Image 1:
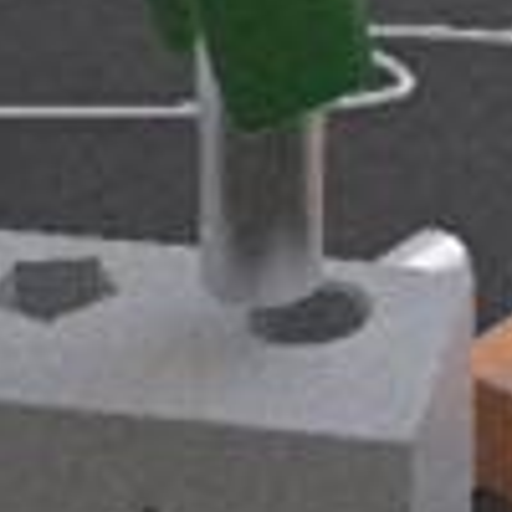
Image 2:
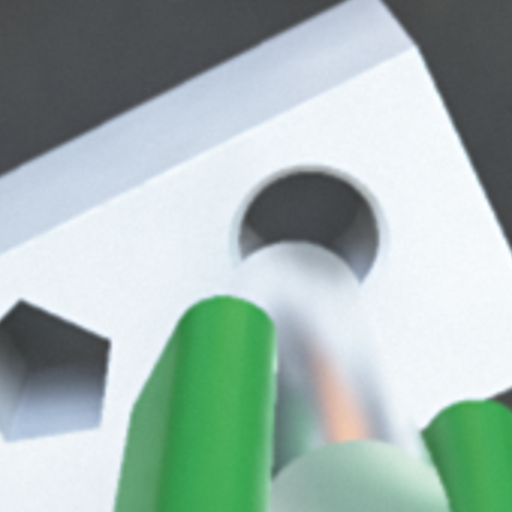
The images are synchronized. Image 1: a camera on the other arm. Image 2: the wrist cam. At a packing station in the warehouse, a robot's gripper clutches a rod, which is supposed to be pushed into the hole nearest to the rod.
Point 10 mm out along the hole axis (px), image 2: [314, 269]
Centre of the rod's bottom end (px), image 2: [292, 309]
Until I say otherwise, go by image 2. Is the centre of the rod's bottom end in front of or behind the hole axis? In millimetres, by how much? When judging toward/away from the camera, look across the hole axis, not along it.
Behind, 5.4 mm
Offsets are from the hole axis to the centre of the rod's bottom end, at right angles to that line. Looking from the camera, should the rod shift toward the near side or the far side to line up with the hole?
Near side
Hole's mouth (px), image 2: [309, 243]
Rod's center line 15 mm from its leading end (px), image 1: [261, 174]
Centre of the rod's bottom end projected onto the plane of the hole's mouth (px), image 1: [262, 321]
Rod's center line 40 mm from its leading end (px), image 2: [335, 467]
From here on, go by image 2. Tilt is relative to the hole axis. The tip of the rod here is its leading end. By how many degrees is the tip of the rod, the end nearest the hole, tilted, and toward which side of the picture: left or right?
2.8° to the left
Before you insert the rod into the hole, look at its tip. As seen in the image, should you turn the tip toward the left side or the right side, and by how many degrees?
The right side, 2.8 degrees
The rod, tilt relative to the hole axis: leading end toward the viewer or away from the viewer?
Toward
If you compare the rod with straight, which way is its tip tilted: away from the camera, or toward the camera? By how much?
Toward the camera, 1.7 degrees
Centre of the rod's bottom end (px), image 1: [261, 274]
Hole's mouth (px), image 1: [304, 309]
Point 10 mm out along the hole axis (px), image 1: [303, 243]
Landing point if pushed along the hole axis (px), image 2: [289, 290]
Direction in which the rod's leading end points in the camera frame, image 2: [-0.12, -0.39, 0.91]
